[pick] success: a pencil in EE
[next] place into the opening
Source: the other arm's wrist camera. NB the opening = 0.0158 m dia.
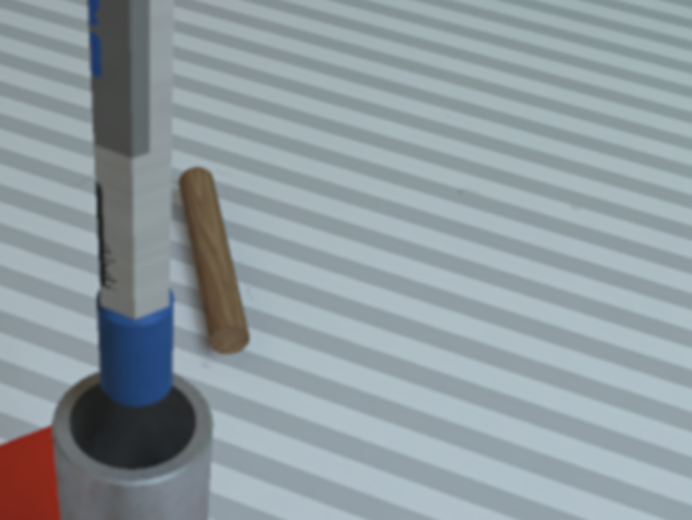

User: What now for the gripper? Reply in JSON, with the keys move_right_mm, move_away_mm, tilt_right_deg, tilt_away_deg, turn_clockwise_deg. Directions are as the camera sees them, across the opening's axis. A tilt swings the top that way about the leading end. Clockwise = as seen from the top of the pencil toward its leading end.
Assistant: {"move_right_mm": -0.5, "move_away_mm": 1.4, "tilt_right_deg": 0, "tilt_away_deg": 0, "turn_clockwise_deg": 0}
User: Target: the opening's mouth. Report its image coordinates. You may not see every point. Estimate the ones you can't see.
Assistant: [133, 420]
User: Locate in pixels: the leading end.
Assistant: [136, 385]
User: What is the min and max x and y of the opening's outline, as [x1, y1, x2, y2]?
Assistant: [69, 375, 196, 469]
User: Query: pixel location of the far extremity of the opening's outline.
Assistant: [132, 374]
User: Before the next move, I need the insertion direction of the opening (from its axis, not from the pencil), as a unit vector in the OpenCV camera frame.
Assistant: [-0.06, 0.67, 0.74]
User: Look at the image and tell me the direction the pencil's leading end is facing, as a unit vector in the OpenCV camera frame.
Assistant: [-0.06, 0.67, 0.74]
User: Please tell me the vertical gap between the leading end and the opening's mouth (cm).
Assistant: 0.8 cm
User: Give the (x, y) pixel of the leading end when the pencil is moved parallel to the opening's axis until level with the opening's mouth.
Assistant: [137, 428]
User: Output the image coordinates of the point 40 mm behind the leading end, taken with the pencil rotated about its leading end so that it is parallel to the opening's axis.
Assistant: [131, 91]
